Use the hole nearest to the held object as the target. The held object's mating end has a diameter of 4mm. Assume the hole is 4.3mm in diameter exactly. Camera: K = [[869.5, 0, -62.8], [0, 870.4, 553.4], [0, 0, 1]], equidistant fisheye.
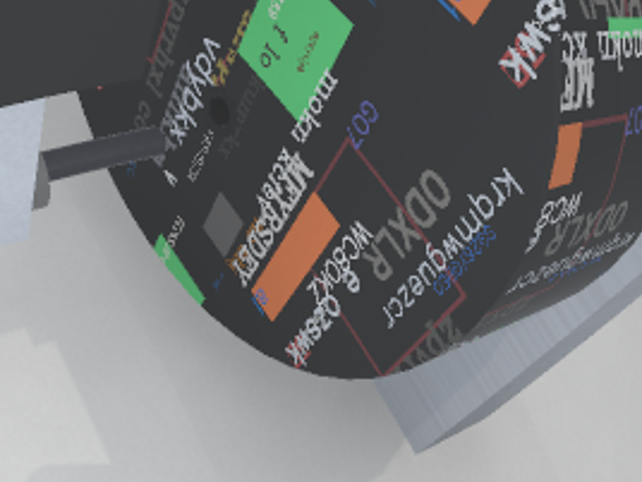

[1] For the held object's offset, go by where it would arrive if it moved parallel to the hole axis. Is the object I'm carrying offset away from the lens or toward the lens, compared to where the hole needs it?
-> It's offset away from the lens.

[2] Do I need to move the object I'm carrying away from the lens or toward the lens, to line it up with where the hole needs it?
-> I need to move it toward the lens.

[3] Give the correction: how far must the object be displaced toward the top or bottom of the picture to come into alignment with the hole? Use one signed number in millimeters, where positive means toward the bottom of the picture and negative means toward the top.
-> -2.0 mm

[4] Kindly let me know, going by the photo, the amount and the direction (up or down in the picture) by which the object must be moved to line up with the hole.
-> Up, 2.0 mm

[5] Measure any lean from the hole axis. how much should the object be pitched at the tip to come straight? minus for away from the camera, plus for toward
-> -5.9°
